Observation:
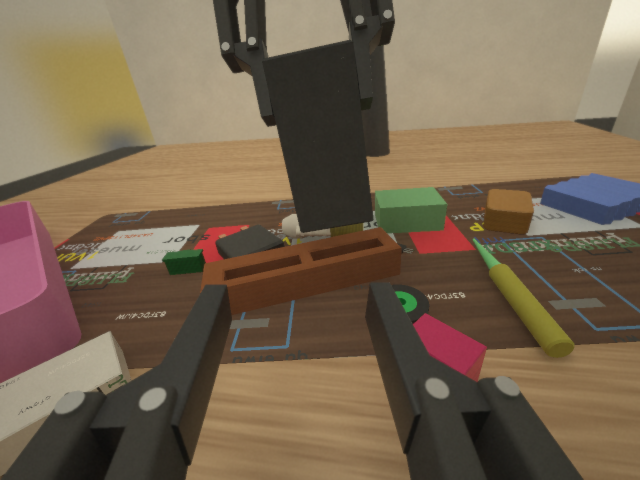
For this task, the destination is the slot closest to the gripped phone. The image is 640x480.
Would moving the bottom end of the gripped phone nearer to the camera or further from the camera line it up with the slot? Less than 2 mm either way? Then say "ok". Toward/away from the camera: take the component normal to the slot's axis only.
ok
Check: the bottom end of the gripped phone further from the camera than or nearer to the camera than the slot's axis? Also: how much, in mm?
1 mm nearer
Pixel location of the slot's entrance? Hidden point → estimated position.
(346, 247)
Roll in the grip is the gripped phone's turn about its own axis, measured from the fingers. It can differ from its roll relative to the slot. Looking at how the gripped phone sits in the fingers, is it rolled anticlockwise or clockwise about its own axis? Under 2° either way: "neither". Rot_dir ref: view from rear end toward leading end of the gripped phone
neither
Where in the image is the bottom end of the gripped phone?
(336, 225)
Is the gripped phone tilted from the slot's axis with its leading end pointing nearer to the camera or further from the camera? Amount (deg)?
6° nearer
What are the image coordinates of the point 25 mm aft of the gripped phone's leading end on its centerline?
(330, 189)
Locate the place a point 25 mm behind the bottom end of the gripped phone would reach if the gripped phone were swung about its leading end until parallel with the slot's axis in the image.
(334, 190)
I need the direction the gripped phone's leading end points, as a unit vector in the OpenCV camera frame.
[0.18, 0.90, 0.40]
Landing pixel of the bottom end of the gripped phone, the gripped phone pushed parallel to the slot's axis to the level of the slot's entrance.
(338, 249)
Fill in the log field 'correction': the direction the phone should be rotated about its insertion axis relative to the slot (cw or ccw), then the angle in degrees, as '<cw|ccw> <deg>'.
ccw 14
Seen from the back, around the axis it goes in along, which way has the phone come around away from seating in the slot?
Clockwise
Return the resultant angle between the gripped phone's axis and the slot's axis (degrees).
8
